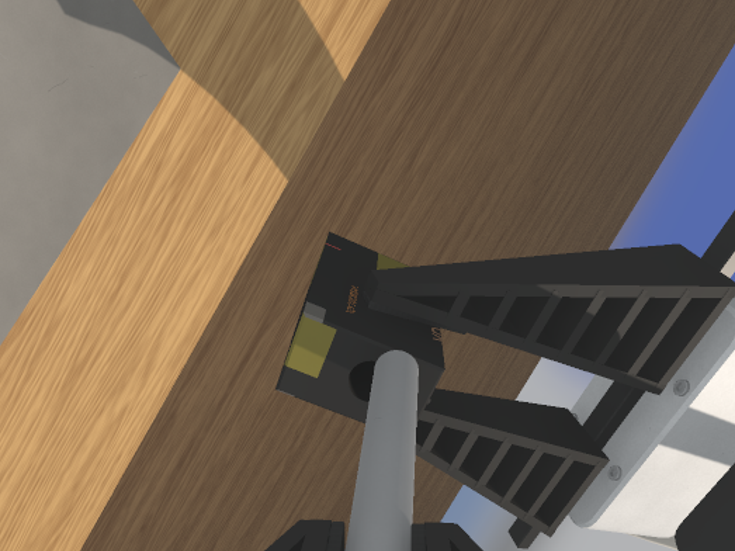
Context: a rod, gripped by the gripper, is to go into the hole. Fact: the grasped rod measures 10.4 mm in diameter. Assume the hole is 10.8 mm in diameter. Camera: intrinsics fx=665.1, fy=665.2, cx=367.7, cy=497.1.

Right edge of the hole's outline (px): (393, 382)
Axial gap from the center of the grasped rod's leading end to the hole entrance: 0.3 mm

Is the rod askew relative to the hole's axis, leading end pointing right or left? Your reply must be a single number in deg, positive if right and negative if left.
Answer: 2

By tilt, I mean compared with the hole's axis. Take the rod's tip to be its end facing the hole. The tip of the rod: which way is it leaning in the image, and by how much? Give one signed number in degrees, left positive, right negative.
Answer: -2°
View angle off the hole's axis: 27 degrees
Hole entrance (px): (370, 381)
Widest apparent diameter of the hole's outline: 45 px
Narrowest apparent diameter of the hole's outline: 41 px

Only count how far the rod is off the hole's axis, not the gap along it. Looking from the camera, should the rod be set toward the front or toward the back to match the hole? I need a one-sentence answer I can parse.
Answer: It should be set toward the back.
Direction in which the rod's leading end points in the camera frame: [0.08, -0.60, 0.80]
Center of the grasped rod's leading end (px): (396, 370)
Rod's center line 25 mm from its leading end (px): (391, 425)
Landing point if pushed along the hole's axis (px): (396, 370)
